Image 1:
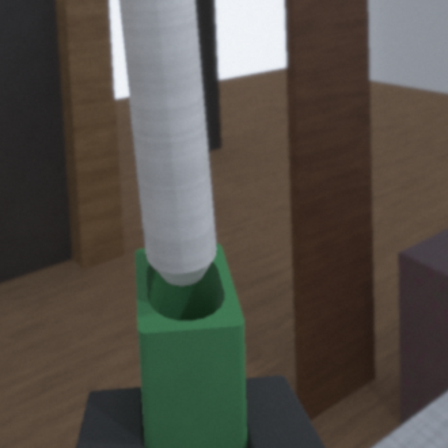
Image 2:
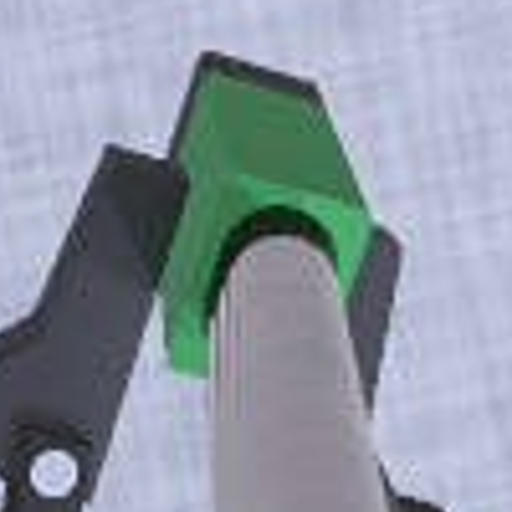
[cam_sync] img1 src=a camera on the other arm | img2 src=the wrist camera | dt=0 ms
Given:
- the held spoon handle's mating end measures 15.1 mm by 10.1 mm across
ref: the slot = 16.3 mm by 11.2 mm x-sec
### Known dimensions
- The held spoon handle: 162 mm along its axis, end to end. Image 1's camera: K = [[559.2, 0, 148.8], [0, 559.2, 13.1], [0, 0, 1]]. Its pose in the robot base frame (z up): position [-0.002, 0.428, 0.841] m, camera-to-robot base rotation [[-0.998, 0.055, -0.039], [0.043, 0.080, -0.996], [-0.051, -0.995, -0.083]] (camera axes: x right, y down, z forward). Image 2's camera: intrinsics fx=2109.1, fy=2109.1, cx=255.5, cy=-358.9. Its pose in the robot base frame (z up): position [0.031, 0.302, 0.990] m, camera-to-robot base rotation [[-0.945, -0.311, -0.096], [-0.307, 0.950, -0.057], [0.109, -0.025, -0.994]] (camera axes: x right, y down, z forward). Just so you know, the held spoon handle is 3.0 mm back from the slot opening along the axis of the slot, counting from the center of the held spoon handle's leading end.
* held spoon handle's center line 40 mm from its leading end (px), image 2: [293, 495]
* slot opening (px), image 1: [184, 283]

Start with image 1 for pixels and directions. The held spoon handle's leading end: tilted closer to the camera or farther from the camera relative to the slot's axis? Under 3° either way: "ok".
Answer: ok
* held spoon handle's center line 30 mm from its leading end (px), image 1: [163, 72]
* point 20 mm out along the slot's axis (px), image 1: [178, 157]
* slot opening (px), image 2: [269, 290]
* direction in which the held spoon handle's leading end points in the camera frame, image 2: [-0.03, -0.04, 1.00]

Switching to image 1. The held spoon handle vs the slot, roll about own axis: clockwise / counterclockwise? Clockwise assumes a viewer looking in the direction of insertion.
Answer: clockwise
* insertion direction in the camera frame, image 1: [0.05, 0.99, 0.16]
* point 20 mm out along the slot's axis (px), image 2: [291, 376]
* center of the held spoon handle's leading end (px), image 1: [182, 265]

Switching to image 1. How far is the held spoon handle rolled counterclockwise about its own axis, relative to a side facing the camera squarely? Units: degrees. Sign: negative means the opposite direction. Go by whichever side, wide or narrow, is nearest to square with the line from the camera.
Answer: 0.7
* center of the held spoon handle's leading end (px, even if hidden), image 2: [270, 302]

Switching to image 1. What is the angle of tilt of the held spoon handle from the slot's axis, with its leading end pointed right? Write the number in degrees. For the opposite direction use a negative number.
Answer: 2.8
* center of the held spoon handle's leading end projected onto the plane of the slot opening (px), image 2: [267, 291]
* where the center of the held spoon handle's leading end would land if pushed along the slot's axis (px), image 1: [183, 283]

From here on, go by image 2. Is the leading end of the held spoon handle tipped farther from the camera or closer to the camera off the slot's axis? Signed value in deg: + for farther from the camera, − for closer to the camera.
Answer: 1.5
